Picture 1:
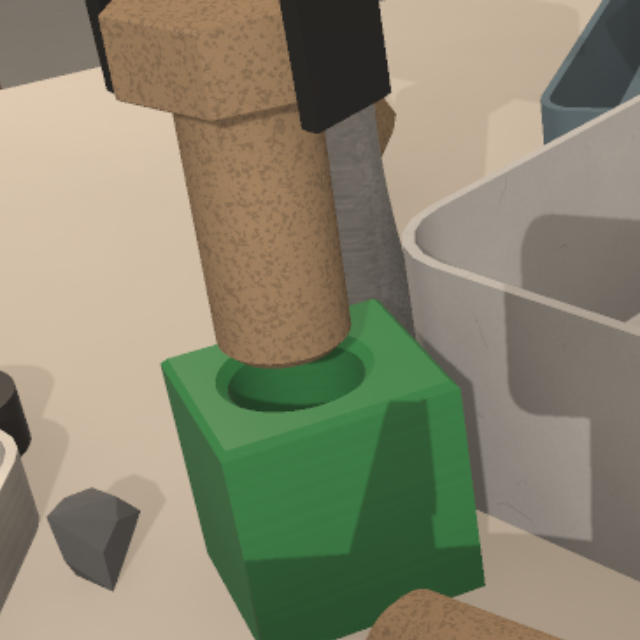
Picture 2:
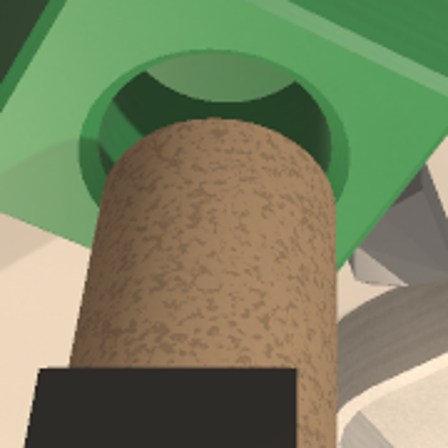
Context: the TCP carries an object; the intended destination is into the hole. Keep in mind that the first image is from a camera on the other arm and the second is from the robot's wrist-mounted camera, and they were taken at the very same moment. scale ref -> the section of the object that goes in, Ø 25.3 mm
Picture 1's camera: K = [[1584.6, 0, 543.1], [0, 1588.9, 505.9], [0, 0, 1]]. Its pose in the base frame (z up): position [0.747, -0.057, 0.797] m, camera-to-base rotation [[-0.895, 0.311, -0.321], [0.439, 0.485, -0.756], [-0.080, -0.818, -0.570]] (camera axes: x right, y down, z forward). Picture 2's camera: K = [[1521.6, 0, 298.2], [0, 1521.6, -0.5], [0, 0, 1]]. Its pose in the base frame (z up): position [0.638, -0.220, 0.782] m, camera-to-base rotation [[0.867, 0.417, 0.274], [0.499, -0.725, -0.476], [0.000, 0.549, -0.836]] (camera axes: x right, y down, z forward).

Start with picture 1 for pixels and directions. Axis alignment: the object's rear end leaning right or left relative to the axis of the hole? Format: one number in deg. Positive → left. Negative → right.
-2
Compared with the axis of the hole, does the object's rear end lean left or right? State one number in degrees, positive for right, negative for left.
2
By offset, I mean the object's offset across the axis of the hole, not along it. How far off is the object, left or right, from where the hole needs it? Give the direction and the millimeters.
0.7 mm left
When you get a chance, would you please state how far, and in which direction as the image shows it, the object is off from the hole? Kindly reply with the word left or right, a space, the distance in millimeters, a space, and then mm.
left 0.7 mm
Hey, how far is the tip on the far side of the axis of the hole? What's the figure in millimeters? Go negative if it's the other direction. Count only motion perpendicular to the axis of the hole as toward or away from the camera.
-0.6
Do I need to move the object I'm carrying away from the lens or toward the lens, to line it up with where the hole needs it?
I need to move it away from the lens.
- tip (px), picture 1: [285, 340]
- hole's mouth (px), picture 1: [295, 370]
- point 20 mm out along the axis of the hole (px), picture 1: [276, 275]
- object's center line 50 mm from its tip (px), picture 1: [242, 81]
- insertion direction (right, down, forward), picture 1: [0.08, 0.82, 0.57]
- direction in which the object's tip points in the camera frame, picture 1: [0.05, 0.82, 0.57]
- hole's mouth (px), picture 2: [214, 160]
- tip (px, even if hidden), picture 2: [219, 201]
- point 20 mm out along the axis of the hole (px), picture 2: [205, 285]
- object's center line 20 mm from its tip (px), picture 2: [207, 332]
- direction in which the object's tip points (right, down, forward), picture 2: [0.02, -0.53, 0.85]
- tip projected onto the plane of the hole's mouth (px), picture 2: [222, 160]
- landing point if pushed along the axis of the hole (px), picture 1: [291, 372]
